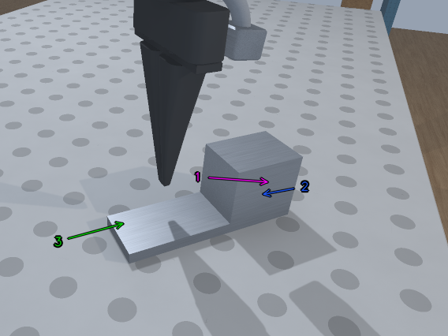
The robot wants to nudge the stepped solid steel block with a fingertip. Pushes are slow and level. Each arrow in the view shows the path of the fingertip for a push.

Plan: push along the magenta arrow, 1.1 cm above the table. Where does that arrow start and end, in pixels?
From (208, 177) to (267, 181)

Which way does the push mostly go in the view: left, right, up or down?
right

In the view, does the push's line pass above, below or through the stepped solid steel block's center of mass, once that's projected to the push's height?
Above it

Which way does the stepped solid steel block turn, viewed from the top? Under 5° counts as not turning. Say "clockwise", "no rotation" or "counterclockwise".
clockwise
